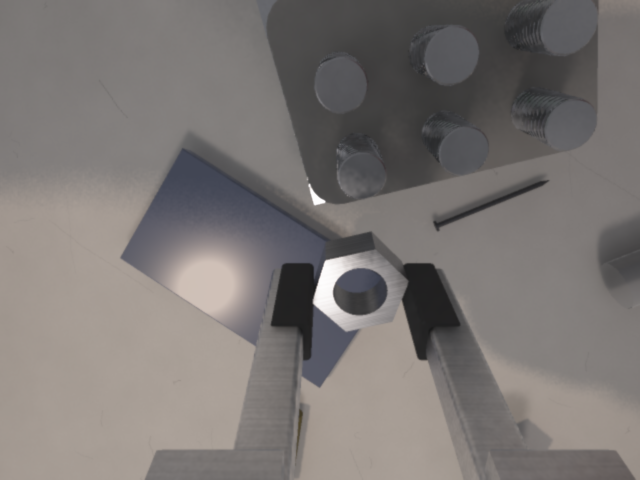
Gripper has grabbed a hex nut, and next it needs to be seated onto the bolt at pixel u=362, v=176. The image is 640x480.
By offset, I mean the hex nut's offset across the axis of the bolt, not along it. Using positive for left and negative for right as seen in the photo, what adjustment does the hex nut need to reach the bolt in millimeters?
-6.5 mm
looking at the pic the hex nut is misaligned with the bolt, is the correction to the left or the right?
to the right
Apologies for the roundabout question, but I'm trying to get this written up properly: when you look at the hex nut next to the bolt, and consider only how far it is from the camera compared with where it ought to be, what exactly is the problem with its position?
It's too far from the camera
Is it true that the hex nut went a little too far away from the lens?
Yes
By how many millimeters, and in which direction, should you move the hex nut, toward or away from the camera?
29.1 mm toward the camera
